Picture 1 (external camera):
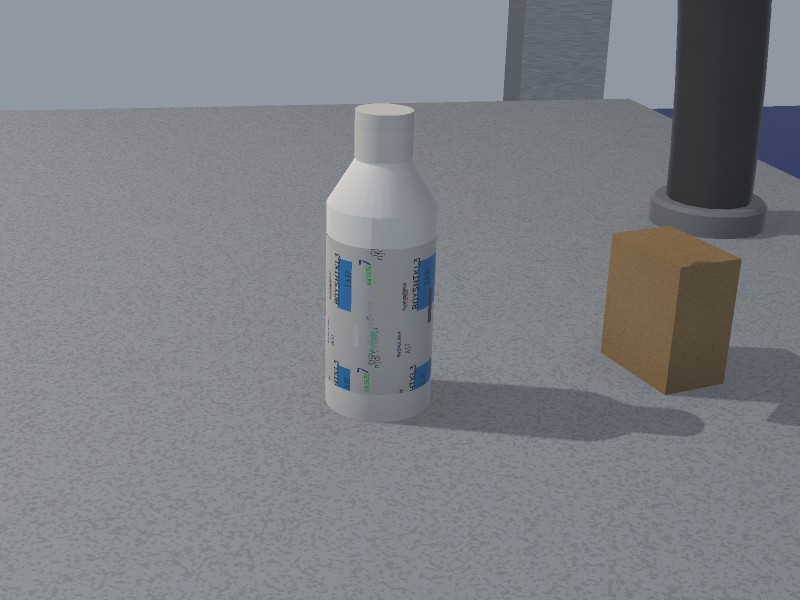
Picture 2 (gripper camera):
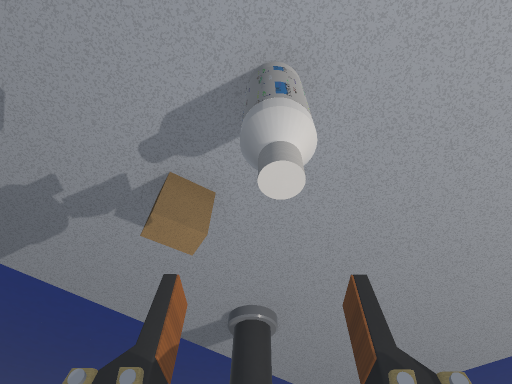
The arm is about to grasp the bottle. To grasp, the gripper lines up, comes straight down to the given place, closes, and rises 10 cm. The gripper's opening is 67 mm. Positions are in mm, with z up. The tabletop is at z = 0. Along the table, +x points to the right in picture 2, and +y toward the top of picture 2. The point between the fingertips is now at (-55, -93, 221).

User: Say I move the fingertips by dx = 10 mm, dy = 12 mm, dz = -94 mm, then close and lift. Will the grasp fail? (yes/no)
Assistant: no

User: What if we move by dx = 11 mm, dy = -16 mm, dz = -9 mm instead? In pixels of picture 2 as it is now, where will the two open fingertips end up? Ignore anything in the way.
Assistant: (215, 294) and (358, 294)

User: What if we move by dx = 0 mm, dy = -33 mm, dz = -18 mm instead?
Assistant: (200, 296) and (326, 297)

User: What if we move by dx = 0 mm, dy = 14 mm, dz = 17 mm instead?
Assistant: (167, 310) and (365, 311)

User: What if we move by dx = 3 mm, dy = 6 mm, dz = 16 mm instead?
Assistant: (182, 318) and (368, 319)
